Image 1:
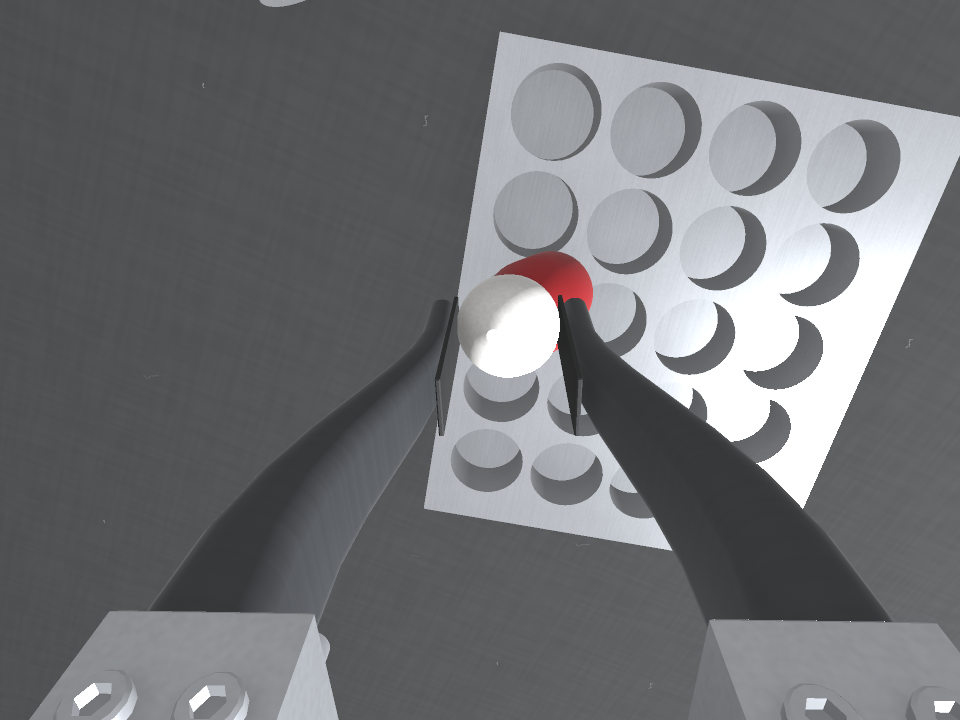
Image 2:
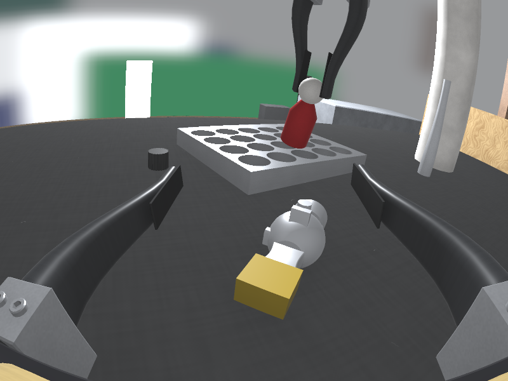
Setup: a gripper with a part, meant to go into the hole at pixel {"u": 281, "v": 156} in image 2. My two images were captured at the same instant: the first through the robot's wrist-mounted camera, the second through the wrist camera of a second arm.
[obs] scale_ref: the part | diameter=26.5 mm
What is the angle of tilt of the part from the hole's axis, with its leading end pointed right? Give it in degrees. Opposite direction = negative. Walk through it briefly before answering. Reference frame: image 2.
Leading end at [293, 141]
50 mm back along its center line: [310, 94]
If it were straight, that would be at [301, 90]
The difference has a component of 8.9 px right
At about 1.11 px/mm, that's 8.9 / 1.11 = 8.0 mm
Its tail end leans asin(8.0 / 50) = 9° that way, so its leading end points left
Answer: -9
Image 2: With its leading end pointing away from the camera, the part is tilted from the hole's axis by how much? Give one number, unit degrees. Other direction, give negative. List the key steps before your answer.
If it were straight, the part would be seen about 77° from end-on
It's seen about 64° from end-on
Its tail end leans 77 - 64 = 13° towards the camera, so its leading end points away from the camera
Answer: 13
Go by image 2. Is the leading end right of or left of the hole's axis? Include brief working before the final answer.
Leading end at [293, 141], hole at [281, 156]
Gap along the axis ≈ 11.0 mm
Pushed straight in, it lands at [291, 152]
Its miss has a component of 9.1 px right
Scale that way ≈ 1.07 px/mm
Offset = 9.1 / 1.07 = 8.5 mm
Answer: right
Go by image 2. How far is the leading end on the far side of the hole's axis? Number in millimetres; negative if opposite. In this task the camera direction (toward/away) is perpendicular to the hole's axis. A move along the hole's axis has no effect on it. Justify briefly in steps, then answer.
Leading end at [293, 141], hole at [281, 156]
Gap along the axis ≈ 11.0 mm
Pushed straight in, it lands at [291, 152]
Its miss has a component of 6.5 px away from the camera
Scale that way ≈ 0.3 px/mm
Offset = 6.5 / 0.3 = 21.7 mm
Answer: 21.7
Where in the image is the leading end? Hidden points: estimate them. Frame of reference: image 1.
[551, 292]
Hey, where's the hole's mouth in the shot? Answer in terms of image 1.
[535, 215]
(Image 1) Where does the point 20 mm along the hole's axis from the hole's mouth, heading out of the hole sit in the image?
[538, 223]
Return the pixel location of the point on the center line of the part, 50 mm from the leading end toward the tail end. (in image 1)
[511, 323]
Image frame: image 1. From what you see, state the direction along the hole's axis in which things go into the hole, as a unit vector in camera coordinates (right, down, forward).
[0.04, -0.35, 0.94]
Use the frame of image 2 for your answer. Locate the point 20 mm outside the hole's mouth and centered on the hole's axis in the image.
[285, 135]
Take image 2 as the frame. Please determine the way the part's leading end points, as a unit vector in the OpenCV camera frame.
[-0.24, 0.75, 0.62]
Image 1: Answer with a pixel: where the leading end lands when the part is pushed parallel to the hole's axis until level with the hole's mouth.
[548, 284]
